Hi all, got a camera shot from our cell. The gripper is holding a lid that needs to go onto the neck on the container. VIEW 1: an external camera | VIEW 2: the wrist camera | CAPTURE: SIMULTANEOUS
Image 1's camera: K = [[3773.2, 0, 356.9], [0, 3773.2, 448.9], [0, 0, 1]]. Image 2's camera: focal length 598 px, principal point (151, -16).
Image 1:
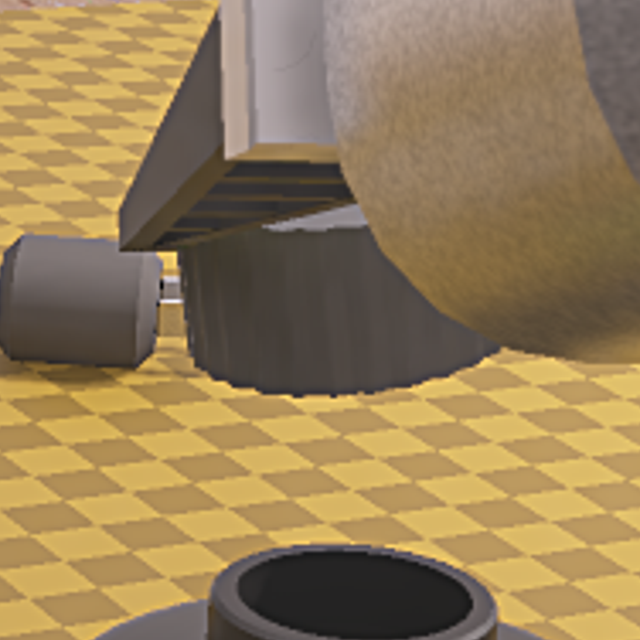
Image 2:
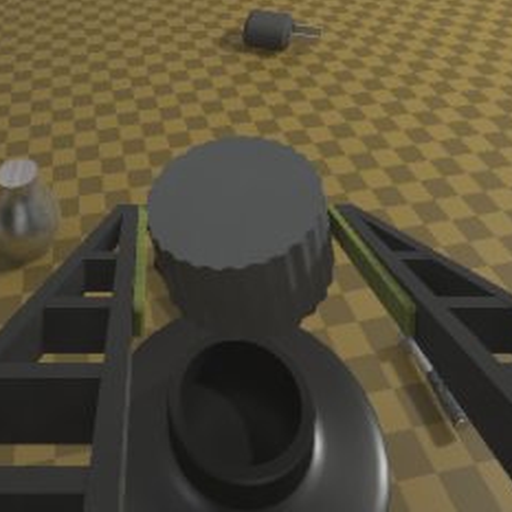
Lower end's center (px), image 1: (355, 333)
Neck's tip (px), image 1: (354, 594)
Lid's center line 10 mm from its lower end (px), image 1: (345, 245)
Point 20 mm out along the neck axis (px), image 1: (368, 416)
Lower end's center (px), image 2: (246, 260)
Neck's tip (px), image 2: (239, 397)
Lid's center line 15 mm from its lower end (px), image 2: (234, 206)
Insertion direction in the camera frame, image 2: [0.05, 0.91, 0.40]
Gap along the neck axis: 24.9 mm
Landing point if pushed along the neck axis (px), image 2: (245, 340)
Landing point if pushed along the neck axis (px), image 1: (338, 549)
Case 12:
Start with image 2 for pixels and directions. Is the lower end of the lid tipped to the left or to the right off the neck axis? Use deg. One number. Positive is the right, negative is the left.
+10.1
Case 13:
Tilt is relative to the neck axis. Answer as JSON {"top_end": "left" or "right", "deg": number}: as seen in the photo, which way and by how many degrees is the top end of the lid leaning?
{"top_end": "left", "deg": 10.1}
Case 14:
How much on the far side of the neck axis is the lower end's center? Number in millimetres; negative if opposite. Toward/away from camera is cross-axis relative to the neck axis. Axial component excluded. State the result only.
+12.7
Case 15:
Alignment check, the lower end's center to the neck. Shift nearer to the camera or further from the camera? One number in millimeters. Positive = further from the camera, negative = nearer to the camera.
-12.7
